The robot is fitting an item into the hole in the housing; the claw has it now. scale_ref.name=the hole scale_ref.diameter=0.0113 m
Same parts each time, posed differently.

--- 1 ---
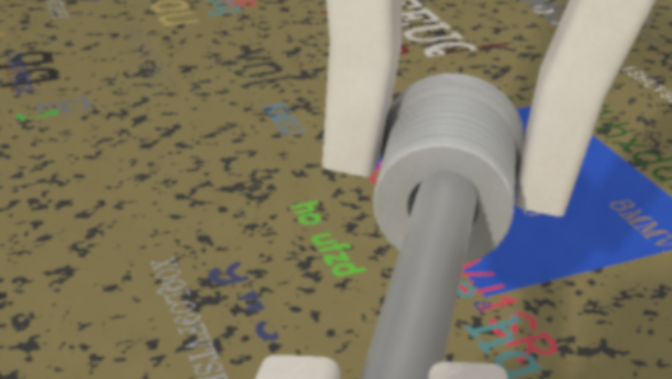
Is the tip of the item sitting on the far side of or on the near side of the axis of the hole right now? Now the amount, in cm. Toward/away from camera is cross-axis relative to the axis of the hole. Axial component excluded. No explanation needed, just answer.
Near side, 0.3 cm
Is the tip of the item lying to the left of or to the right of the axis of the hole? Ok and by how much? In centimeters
0.0 cm
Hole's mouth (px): (442, 207)

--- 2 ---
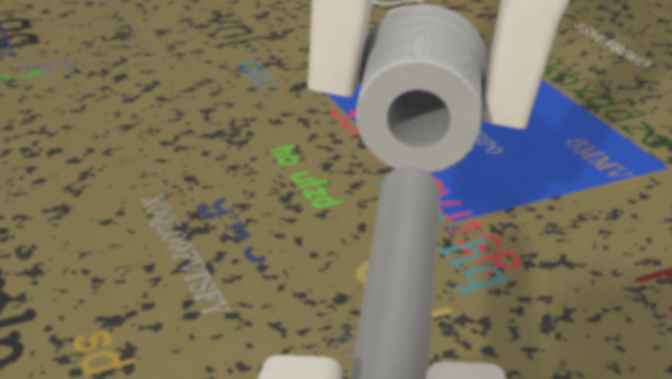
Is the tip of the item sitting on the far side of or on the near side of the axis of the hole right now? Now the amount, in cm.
0.0 cm
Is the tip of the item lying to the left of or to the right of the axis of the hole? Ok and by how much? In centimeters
0.0 cm
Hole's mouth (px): (418, 119)

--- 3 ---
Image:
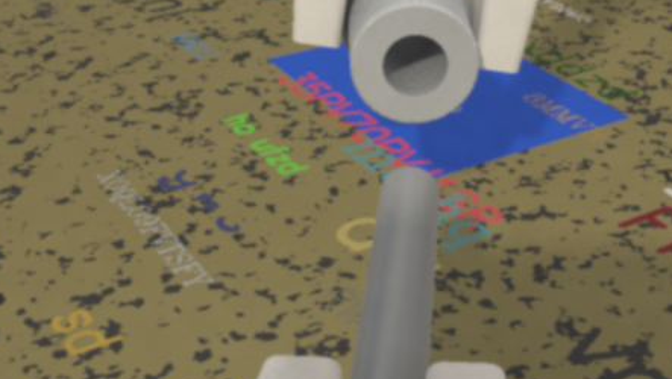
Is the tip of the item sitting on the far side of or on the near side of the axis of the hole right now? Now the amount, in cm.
Far side, 0.9 cm
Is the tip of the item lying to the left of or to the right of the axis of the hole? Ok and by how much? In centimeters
Left, 0.4 cm
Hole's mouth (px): (415, 65)

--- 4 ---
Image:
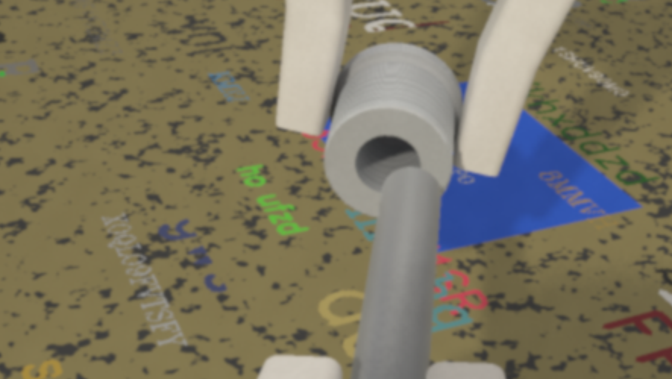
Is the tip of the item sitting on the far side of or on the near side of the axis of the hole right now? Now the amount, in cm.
Near side, 0.5 cm
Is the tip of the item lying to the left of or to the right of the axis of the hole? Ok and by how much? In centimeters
Right, 0.4 cm
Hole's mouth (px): (387, 164)

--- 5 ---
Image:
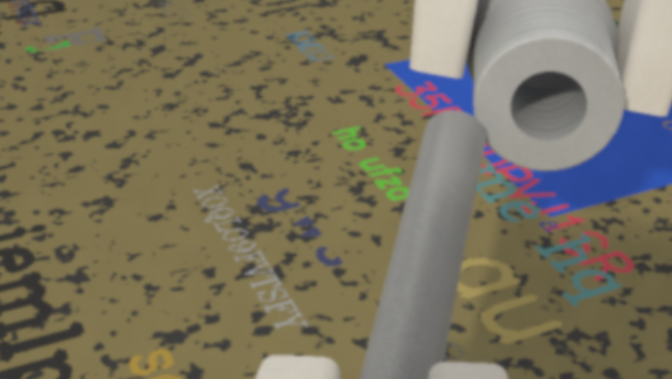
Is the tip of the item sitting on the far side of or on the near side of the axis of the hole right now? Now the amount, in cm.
Far side, 0.4 cm
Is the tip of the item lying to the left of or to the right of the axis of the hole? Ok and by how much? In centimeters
Left, 1.4 cm
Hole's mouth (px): (548, 106)

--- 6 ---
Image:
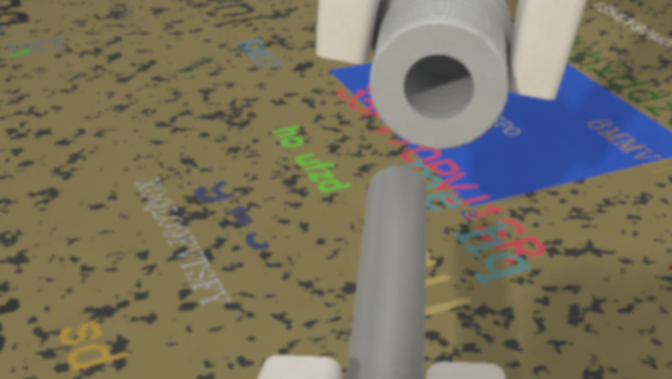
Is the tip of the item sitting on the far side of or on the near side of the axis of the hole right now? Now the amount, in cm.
Far side, 1.2 cm
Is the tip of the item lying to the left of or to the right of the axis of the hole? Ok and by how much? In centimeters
Left, 0.5 cm
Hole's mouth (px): (438, 87)

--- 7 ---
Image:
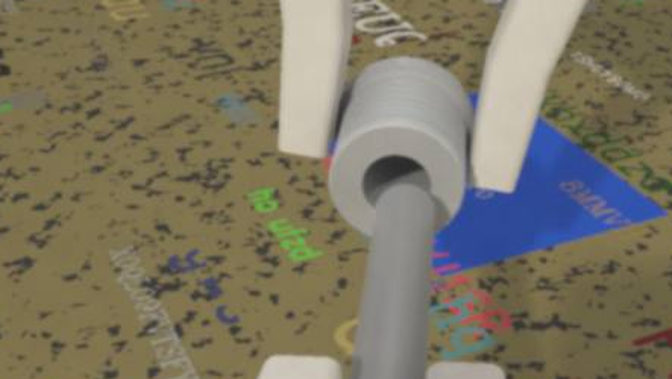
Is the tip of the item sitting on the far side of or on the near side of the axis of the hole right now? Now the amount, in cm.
0.0 cm
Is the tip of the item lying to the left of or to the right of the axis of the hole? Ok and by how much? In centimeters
Right, 0.2 cm
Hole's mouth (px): (396, 186)

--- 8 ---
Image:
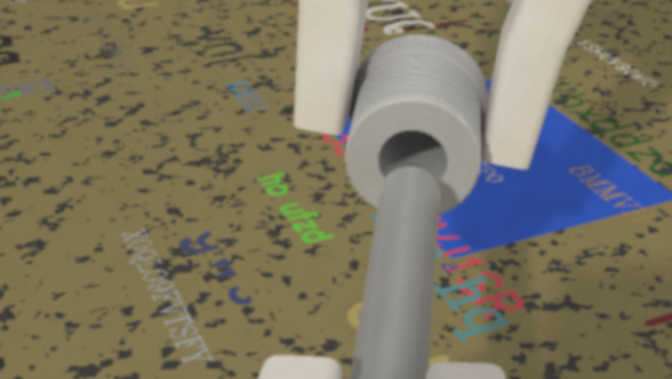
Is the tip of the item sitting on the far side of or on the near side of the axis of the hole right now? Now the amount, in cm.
0.0 cm
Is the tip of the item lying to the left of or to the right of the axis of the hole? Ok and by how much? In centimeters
0.0 cm
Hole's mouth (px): (412, 161)
